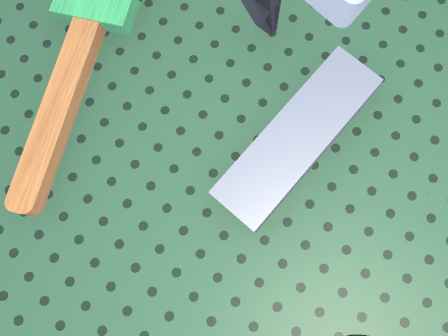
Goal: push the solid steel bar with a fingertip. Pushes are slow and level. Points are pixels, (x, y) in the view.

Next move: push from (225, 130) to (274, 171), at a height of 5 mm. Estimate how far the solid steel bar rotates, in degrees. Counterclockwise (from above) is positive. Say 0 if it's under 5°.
23
